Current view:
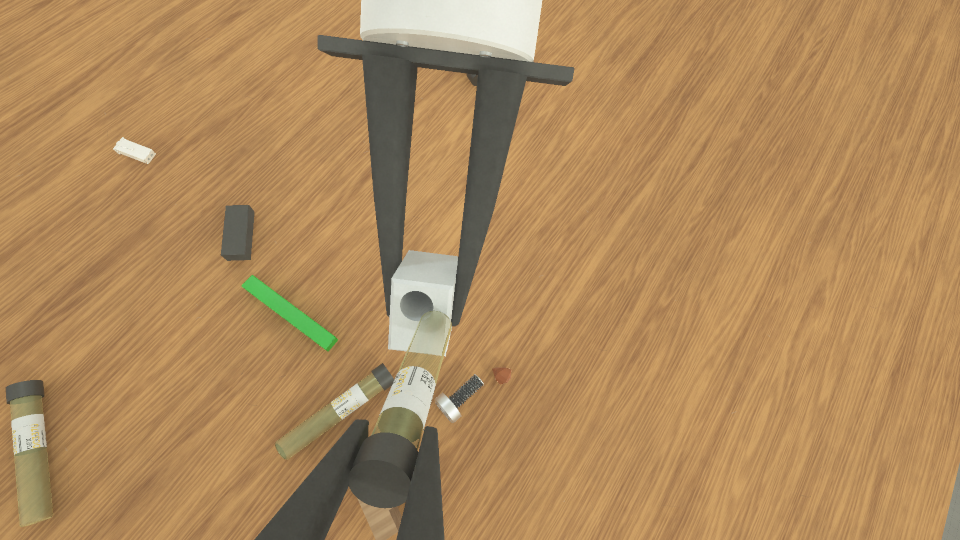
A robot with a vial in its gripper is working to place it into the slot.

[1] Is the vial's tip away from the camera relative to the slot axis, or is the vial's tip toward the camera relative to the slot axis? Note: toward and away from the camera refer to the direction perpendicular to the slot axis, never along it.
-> Away
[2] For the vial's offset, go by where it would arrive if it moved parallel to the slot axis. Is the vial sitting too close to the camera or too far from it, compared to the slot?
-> Too far
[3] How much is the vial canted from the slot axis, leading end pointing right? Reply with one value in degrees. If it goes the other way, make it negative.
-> 1
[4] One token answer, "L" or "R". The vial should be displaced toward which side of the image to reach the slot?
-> L
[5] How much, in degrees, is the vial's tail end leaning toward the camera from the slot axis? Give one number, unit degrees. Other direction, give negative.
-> -2
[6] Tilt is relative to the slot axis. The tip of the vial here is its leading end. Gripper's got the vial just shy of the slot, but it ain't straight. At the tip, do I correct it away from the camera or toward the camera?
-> Away
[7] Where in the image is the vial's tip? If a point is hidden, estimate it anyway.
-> (435, 324)
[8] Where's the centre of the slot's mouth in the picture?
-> (416, 306)
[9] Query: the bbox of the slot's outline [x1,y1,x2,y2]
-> [400, 290, 433, 321]
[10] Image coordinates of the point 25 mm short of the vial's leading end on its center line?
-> (425, 353)
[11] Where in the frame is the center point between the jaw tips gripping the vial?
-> (396, 434)
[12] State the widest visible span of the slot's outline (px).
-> 34
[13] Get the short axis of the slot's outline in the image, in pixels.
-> 30
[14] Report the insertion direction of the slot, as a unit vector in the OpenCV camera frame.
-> [0.04, -0.36, 0.93]
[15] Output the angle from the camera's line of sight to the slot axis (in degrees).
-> 28
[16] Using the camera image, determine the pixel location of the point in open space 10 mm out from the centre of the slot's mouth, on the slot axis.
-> (412, 315)
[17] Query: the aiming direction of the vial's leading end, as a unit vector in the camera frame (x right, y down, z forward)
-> [0.08, -0.38, 0.92]
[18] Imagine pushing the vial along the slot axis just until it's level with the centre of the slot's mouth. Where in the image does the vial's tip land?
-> (436, 321)
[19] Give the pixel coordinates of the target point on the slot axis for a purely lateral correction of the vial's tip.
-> (415, 309)
